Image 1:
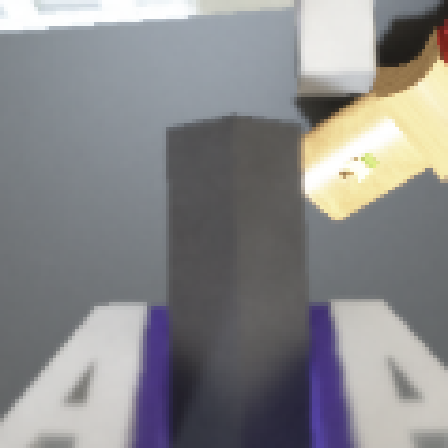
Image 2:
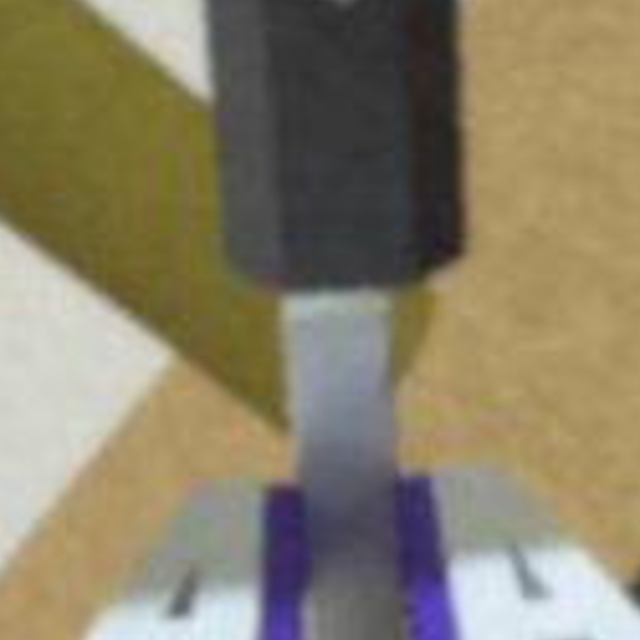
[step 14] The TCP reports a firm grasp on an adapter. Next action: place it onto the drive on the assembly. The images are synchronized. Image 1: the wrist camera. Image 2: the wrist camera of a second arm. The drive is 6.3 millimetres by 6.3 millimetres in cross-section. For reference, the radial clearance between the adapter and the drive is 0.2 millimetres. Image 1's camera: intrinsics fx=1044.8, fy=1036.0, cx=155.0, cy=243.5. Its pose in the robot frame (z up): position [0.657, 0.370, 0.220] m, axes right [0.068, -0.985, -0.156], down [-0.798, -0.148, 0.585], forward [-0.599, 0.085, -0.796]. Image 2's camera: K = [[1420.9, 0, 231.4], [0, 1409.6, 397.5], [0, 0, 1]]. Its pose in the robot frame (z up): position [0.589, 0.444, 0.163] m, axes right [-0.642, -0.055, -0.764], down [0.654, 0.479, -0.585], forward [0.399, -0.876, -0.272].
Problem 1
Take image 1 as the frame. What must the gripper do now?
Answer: Shift the adapter 8.9 mm right. Then push it straight on.
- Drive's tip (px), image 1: (335,83)
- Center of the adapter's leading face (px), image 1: (233,134)
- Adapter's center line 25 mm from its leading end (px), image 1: (241,424)
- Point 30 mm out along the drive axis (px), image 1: (350,434)
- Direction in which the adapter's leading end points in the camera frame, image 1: [-0.01, -0.99, 0.16]
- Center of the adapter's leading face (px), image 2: (347,268)
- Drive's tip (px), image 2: (335,300)
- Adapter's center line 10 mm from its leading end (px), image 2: (335,83)
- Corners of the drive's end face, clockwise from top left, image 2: (284,290), (384,283), (390,309), (282,317)
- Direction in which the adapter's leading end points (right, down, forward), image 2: [0.09, 0.94, 0.32]
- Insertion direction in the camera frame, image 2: [0.09, 0.94, 0.32]
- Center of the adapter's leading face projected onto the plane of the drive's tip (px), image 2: (351,339)
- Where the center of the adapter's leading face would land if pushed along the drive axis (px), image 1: (232,90)
